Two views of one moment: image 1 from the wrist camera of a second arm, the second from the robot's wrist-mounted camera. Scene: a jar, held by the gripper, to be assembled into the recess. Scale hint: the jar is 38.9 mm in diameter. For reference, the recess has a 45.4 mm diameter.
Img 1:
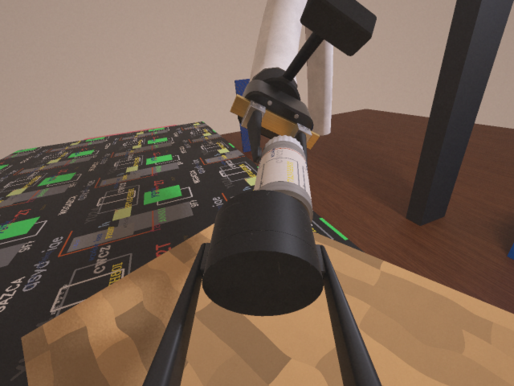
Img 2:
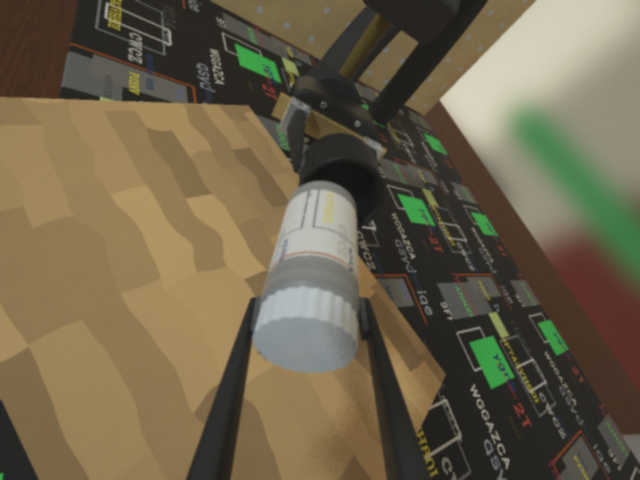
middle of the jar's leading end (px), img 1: x=280, y=217
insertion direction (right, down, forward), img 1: [-0.02, 0.63, -0.78]
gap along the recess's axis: 12 mm
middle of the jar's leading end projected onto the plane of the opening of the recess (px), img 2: x=321, y=198
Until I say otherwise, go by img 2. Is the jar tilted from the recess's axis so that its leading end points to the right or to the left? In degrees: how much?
6° right
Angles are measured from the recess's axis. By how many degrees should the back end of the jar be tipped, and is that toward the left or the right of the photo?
6°, toward the right.
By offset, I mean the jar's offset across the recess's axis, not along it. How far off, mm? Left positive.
12 mm
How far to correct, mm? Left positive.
-12 mm
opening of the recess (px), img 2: x=341, y=198
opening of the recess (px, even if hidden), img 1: x=262, y=226
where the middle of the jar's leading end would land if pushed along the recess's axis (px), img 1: x=282, y=233
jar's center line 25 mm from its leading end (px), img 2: x=318, y=237
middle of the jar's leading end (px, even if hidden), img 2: x=322, y=209
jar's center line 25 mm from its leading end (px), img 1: x=281, y=193
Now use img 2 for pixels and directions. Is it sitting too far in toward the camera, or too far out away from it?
Too far in toward the camera
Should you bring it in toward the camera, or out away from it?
Out away from it
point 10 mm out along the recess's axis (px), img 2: x=343, y=208
